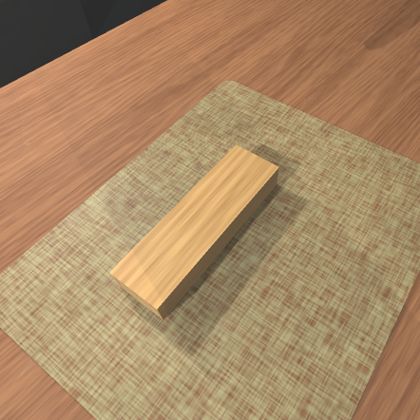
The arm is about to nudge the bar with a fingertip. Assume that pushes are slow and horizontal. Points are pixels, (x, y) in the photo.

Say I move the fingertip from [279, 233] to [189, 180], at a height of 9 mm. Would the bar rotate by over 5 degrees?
Yes.
